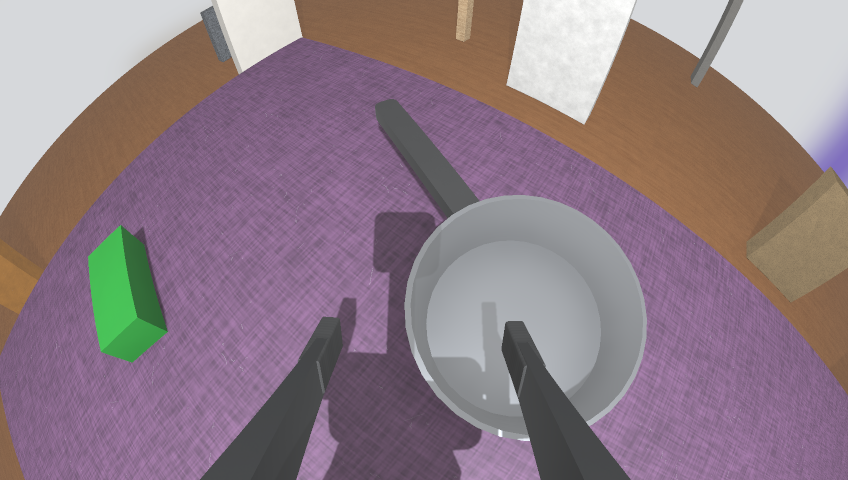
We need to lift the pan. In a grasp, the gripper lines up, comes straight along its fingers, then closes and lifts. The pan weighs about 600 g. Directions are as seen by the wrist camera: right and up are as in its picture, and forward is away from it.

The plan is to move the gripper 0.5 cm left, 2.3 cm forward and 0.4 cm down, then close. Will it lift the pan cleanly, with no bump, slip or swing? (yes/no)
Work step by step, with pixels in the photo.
Open fingertips: (343, 327) and (485, 331)
Their height above the table: 3.8 cm
Way in: clear.
The fingers overlap it by 1.9 cm from their tips.
Width at the pads: 1.1 cm
Once gripped, the pads press on it about 5° from head-on.
Weight: about 600 g
Center of mass: (517, 306)
That's more twist than the pads can resist.
Answer: no

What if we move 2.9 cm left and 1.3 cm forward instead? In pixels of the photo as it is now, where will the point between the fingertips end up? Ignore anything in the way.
(371, 328)

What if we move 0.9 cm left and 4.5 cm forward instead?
(409, 316)

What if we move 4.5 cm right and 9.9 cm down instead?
(493, 477)

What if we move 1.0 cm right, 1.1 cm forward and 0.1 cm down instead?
(439, 331)

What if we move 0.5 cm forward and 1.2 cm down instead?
(422, 355)

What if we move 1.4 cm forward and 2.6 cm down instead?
(422, 372)

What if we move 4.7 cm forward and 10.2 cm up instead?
(422, 161)

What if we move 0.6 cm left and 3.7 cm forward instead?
(412, 319)
